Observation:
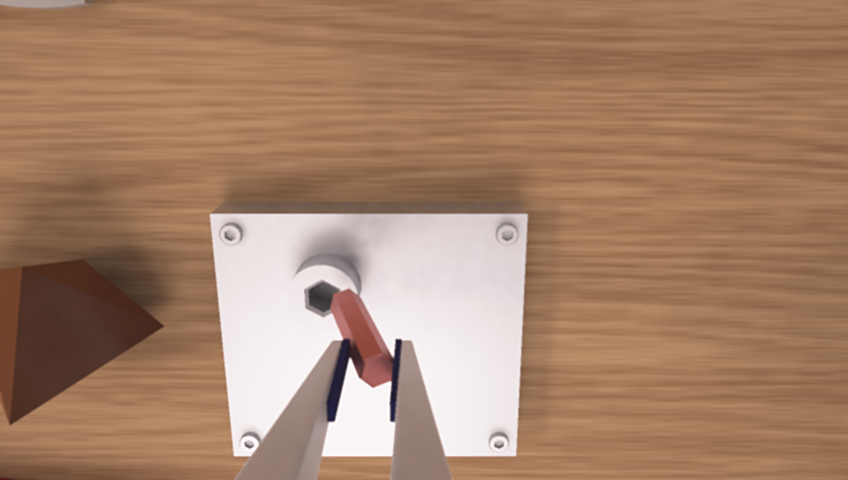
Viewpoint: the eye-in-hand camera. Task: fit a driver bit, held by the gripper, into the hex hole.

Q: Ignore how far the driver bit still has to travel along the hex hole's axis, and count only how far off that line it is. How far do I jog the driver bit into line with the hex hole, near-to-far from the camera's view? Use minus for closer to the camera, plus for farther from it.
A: +5 mm
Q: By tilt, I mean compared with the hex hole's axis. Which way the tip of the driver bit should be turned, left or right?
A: It should be turned to the right.
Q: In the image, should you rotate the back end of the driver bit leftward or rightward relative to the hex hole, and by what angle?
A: Leftward, 16°
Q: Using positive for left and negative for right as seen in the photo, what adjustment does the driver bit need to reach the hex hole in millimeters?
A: +6 mm
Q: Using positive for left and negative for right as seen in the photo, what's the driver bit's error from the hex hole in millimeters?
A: -6 mm
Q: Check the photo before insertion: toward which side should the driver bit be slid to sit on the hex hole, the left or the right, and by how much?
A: The left, 6 mm
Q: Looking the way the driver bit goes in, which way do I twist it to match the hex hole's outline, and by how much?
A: Counterclockwise, 15°
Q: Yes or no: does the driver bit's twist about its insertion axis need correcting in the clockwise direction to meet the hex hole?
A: No
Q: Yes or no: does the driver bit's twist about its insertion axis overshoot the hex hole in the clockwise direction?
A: Yes
